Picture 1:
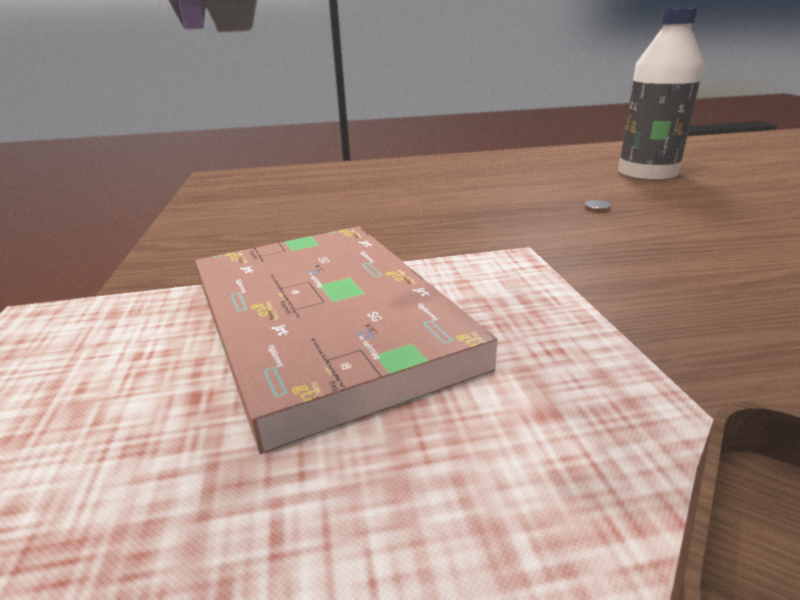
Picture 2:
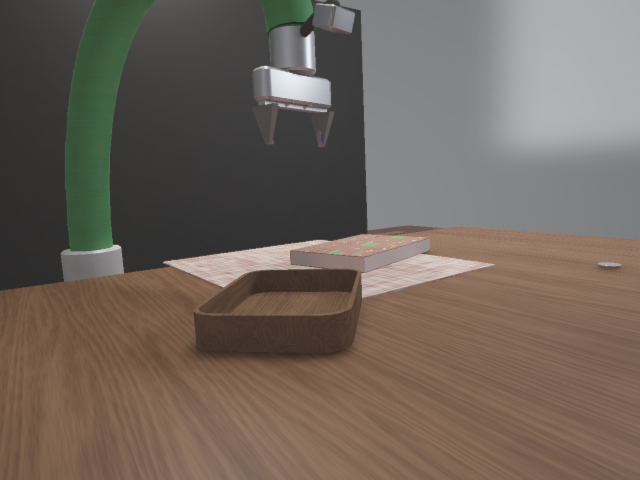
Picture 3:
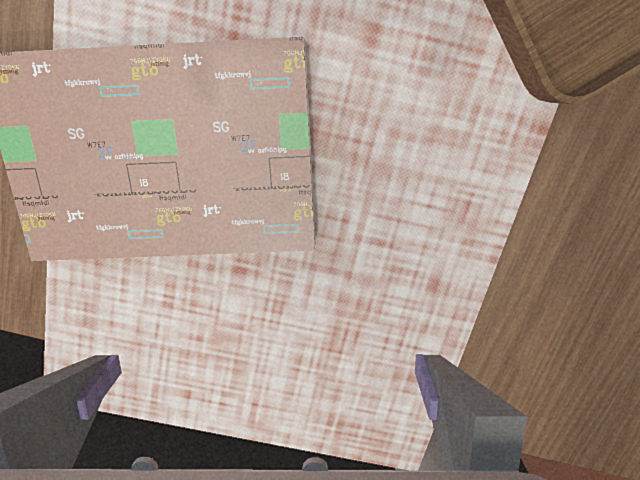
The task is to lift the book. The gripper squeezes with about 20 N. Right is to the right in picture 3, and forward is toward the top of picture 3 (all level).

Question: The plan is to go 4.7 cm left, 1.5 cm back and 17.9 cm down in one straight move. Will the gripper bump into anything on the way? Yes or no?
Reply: Yes
